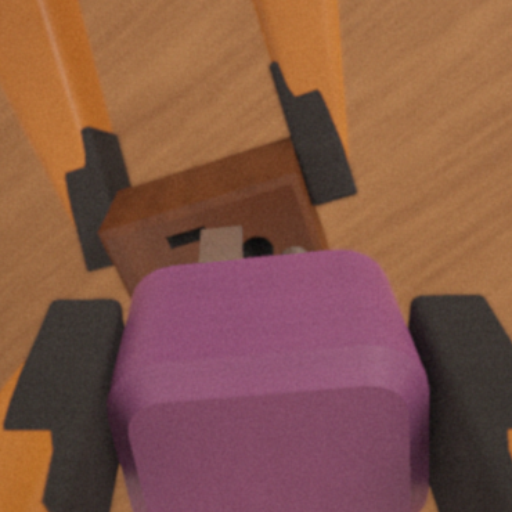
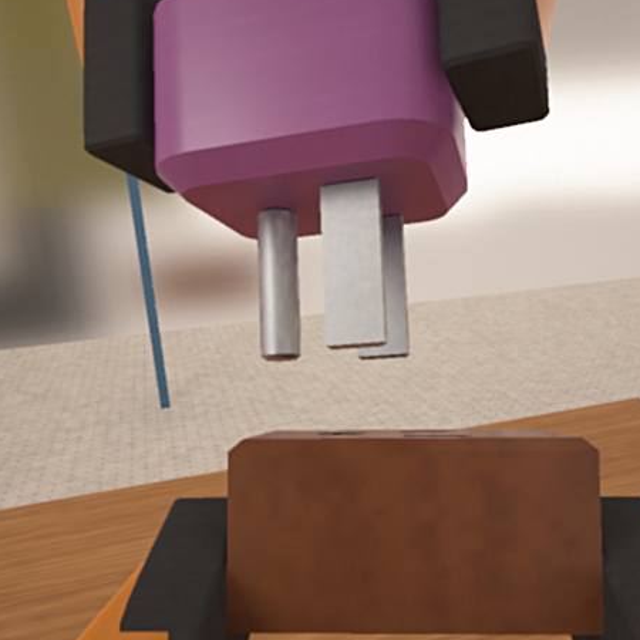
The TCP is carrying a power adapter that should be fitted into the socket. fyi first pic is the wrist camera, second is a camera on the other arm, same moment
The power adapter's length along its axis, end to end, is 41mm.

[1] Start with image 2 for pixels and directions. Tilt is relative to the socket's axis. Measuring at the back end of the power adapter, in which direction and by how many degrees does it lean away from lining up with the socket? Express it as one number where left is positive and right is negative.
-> +2°
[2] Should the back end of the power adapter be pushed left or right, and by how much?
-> Right, 2°
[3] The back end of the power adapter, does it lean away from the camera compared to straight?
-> Yes
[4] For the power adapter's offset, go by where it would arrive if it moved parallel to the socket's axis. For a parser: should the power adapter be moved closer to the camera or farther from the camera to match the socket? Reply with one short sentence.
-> It should be moved farther from the camera.
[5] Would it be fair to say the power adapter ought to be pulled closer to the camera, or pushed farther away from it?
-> pushed
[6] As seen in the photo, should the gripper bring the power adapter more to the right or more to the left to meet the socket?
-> It should bring it more to the right.
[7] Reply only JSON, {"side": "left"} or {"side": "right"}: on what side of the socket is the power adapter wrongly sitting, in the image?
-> {"side": "left"}
